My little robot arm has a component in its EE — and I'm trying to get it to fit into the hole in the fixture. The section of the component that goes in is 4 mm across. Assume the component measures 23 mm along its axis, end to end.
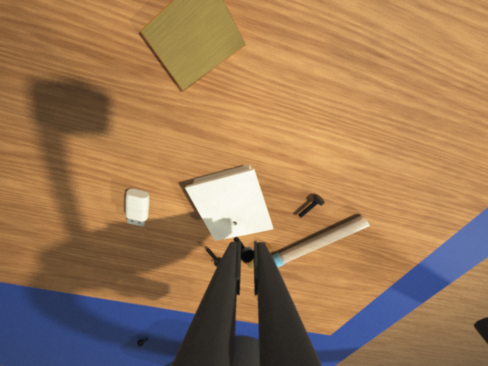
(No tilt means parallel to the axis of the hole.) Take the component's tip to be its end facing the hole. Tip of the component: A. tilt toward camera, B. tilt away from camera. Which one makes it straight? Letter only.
A
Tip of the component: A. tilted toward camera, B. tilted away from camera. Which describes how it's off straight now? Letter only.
B
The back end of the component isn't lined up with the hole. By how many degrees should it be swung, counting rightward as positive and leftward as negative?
-22°
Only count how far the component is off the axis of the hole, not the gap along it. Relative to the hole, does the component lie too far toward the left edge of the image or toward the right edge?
It lies too far toward the right edge.
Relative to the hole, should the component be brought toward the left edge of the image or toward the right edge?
It should be brought toward the left edge.
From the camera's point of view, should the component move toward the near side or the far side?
Toward the far side.
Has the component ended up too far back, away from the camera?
No
